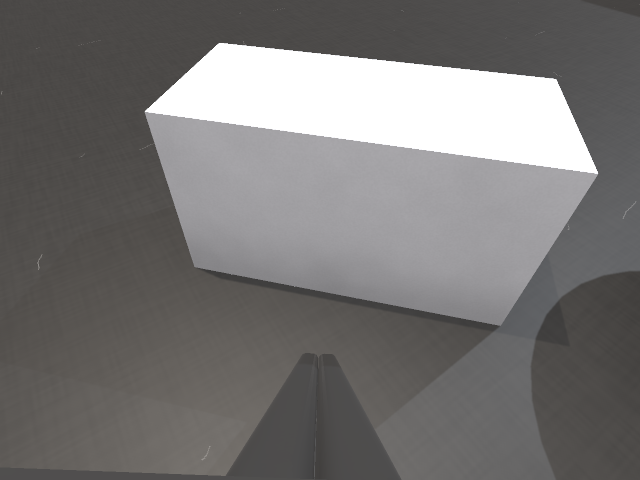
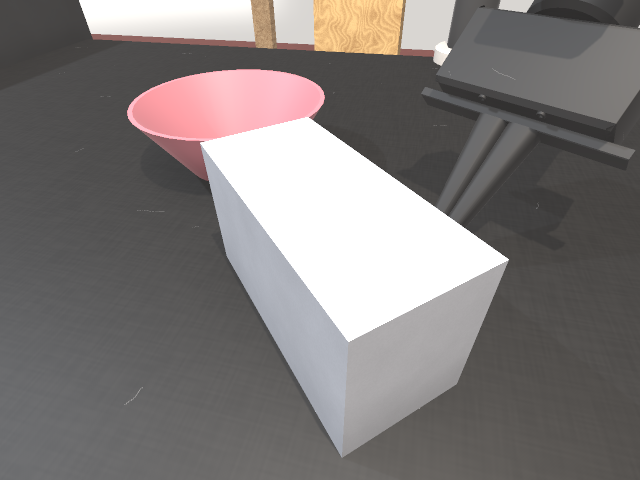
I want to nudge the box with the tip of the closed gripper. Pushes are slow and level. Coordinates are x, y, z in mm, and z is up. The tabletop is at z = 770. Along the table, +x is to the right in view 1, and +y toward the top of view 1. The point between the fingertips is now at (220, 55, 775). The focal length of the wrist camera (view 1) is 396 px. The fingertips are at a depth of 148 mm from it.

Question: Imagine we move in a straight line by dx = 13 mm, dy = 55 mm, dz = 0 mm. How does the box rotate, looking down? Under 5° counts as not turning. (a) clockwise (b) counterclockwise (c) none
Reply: c

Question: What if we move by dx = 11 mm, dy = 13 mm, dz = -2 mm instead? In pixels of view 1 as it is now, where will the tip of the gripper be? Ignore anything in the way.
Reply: (344, 338)

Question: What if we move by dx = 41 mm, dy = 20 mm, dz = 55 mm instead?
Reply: (454, 224)

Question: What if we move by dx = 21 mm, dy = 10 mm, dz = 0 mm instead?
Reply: (370, 342)
